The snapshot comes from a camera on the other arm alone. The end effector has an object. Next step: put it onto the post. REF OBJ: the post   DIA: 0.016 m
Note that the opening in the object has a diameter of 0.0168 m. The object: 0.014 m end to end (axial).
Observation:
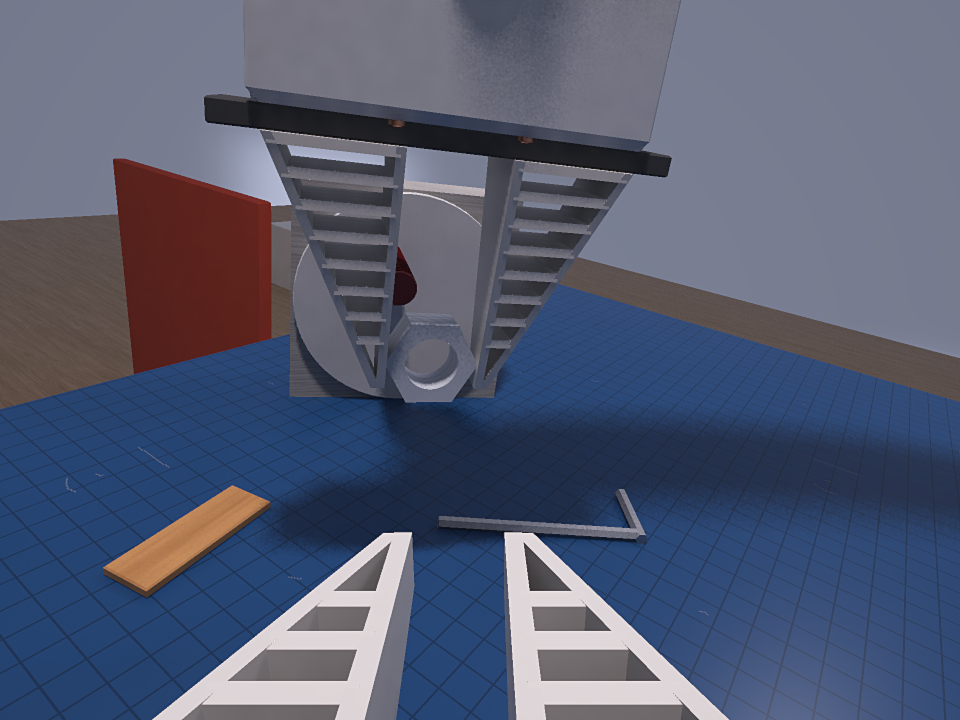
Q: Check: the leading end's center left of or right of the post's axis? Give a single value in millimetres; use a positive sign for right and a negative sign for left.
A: 0.5
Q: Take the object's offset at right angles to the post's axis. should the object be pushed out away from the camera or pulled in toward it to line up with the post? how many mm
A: pulled in toward the camera, 0.8 mm
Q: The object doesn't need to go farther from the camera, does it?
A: No, it doesn't.
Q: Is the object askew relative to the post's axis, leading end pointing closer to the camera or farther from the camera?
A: farther
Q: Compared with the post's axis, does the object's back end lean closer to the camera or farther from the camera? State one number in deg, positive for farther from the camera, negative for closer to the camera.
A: -3
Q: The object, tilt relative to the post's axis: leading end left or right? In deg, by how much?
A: 2 degrees left
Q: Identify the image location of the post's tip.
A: (399,289)
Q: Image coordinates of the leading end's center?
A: (424,350)
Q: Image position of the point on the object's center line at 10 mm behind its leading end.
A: (430,360)
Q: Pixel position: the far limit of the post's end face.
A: (405,303)
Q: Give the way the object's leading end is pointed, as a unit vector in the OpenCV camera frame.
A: [-0.26, -0.33, 0.91]
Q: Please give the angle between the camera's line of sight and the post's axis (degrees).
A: 18
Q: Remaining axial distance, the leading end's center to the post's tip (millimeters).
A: 66.3 mm
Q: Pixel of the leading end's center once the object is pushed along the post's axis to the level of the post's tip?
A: (401,290)
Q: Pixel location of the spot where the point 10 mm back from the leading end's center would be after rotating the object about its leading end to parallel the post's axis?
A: (429,362)
